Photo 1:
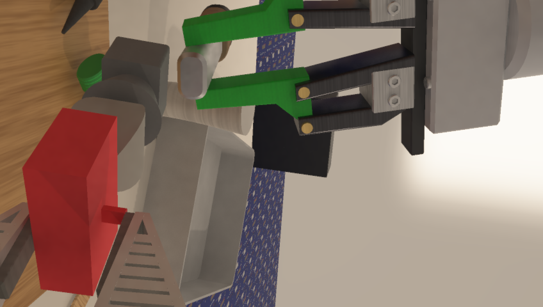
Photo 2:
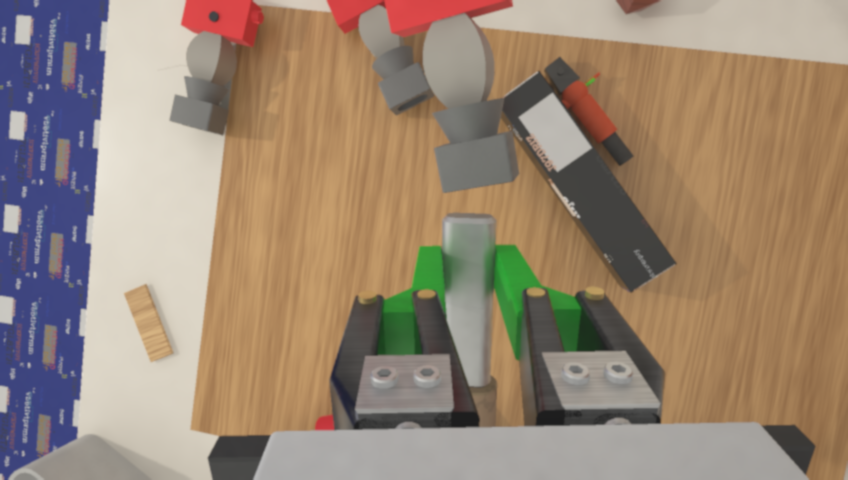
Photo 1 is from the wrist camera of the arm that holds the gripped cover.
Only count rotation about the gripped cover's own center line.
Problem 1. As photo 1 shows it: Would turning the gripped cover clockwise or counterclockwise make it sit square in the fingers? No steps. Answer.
Counterclockwise
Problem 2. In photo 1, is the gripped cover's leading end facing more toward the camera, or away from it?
Away
